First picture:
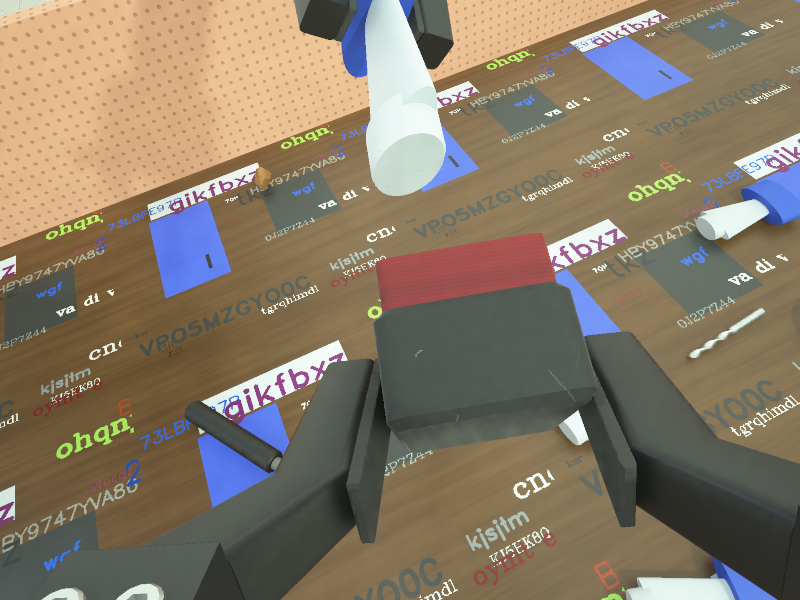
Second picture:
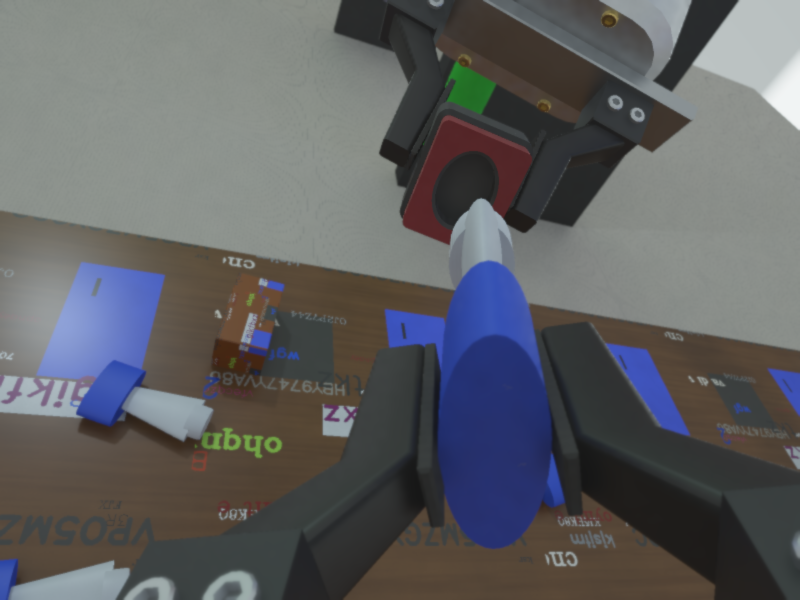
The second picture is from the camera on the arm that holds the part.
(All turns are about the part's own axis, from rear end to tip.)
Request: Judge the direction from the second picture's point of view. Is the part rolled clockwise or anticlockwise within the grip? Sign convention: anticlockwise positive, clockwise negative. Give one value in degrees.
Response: -7

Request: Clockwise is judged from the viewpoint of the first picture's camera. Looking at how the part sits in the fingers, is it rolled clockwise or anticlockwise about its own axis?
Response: Anticlockwise

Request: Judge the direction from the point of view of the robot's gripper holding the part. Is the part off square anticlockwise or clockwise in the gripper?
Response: Clockwise

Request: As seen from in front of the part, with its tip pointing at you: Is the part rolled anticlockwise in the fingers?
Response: Yes

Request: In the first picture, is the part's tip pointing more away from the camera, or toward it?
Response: Toward
